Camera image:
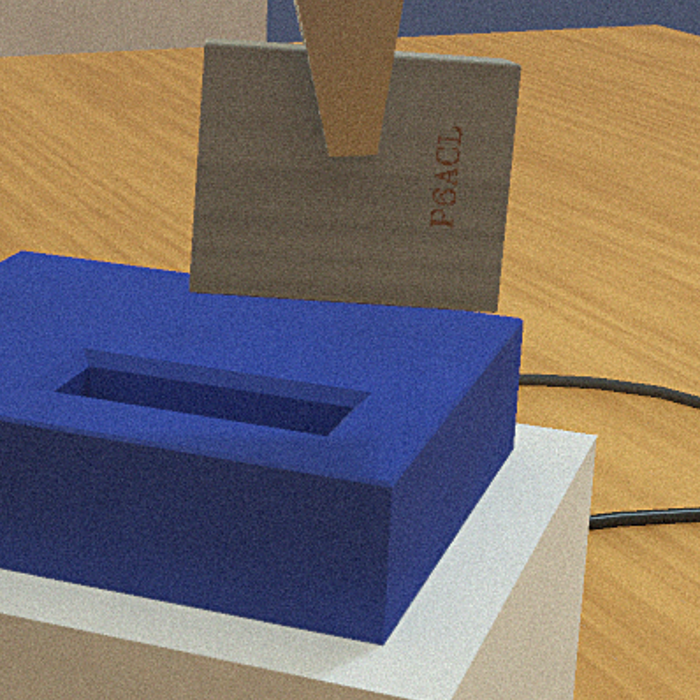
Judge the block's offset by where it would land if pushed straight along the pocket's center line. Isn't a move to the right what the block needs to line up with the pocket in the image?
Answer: No

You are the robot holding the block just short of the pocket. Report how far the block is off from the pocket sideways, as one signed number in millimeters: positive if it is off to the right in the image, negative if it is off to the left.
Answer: +19.2 mm

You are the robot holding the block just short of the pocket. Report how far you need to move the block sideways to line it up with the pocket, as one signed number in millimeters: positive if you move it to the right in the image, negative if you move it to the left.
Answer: -19.2 mm

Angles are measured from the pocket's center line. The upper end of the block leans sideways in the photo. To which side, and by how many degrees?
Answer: Right, 2°

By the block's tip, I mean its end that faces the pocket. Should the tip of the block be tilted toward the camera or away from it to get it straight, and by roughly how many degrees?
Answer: Away from the camera, 7°

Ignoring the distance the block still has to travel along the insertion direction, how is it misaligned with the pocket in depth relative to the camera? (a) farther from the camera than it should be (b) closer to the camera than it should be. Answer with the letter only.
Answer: b

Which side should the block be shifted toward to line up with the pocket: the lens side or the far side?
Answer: the far side

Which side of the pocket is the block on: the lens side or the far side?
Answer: the lens side
